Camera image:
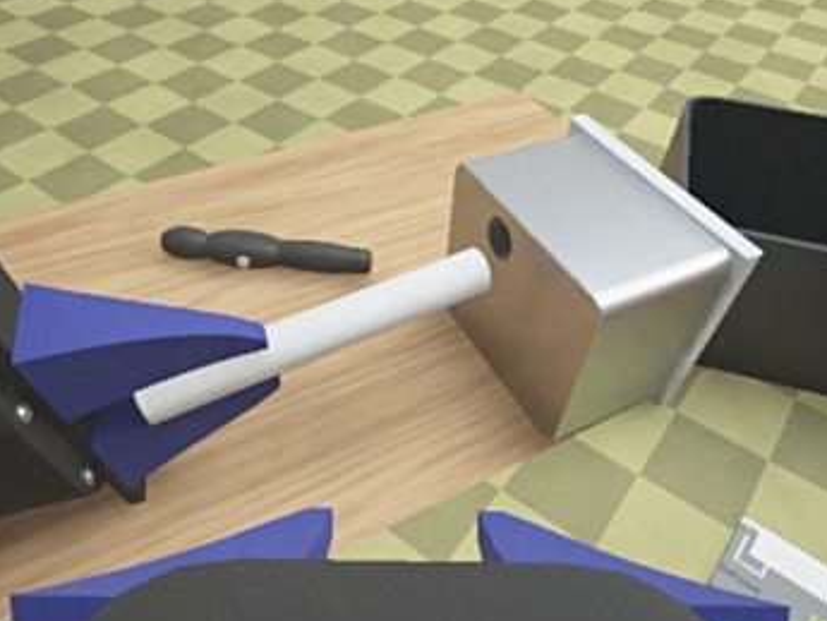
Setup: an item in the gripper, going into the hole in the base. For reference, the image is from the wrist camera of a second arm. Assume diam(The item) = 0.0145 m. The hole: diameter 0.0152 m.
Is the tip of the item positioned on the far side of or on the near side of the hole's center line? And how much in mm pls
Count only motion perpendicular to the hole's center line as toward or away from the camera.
near side, 6 mm
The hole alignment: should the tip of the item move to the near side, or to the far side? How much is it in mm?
far side, 6 mm
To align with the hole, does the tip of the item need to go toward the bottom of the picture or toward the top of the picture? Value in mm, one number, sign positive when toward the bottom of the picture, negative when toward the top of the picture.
-8
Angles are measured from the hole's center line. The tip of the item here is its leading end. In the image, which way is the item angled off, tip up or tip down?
Tip up
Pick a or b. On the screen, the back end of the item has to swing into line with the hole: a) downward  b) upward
b
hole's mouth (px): (499, 238)
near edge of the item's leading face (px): (488, 267)
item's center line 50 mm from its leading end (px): (338, 324)
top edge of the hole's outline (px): (493, 216)
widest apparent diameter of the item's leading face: 45 px
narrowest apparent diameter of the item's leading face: 18 px
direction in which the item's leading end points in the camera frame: [0.89, -0.38, 0.26]
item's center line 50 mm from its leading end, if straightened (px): (337, 316)
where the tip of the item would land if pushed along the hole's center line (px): (514, 258)
